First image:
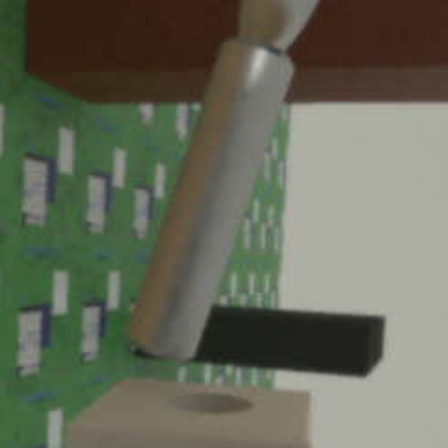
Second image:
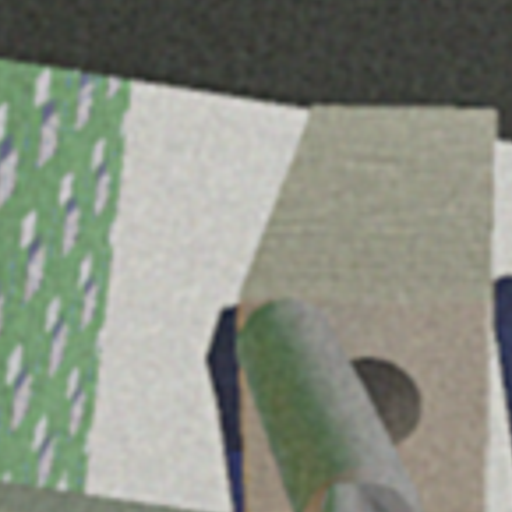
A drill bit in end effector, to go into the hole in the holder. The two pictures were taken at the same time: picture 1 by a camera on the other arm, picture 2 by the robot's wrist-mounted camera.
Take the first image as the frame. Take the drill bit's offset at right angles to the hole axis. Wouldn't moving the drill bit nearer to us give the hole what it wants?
Yes
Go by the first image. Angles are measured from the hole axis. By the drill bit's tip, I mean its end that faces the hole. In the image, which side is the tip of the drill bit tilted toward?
Left
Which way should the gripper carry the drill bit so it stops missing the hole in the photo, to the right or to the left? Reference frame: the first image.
It should carry it to the right.
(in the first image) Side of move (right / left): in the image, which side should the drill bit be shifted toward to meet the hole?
Right
